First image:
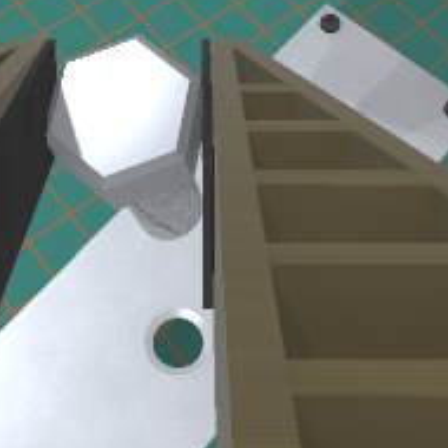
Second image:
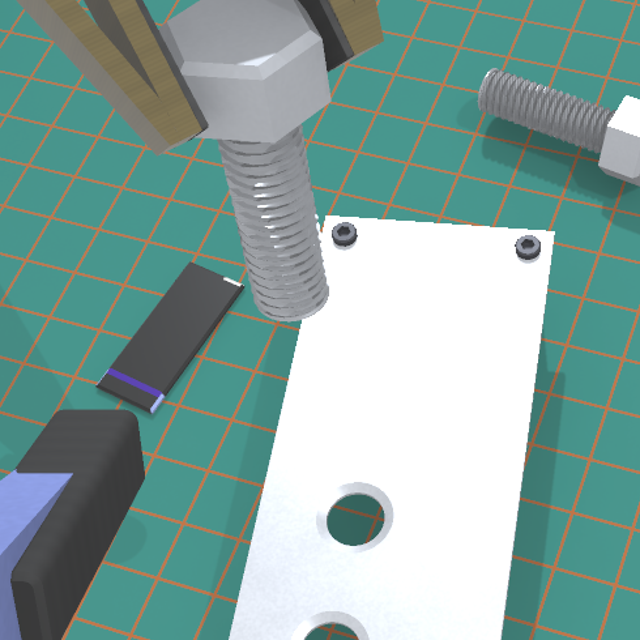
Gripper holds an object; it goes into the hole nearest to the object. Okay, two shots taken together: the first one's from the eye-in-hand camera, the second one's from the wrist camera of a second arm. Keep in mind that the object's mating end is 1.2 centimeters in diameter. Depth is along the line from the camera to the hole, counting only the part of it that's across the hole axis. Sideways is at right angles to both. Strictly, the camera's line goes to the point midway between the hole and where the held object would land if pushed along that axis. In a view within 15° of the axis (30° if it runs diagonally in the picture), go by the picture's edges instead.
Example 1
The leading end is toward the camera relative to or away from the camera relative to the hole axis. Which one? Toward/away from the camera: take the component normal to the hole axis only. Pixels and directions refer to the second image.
away
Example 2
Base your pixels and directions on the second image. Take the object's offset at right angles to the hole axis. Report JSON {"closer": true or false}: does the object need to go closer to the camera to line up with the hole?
{"closer": true}
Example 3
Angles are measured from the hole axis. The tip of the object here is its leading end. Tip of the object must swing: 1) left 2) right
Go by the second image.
2
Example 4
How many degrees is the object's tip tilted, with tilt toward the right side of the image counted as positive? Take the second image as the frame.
-6°
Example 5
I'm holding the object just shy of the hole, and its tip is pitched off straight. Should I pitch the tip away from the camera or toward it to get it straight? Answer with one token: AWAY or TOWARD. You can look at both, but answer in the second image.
AWAY
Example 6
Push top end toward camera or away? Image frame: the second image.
toward
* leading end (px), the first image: [169, 207]
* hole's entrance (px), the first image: [178, 341]
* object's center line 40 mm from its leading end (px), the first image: [130, 127]
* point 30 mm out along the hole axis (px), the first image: [180, 299]
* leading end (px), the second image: [292, 296]
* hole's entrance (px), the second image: [354, 517]
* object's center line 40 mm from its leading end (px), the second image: [248, 79]
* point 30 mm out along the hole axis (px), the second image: [330, 450]
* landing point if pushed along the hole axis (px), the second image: [365, 509]
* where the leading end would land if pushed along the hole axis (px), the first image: [167, 341]
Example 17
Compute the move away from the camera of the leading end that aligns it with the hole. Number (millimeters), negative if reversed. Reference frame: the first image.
0.3
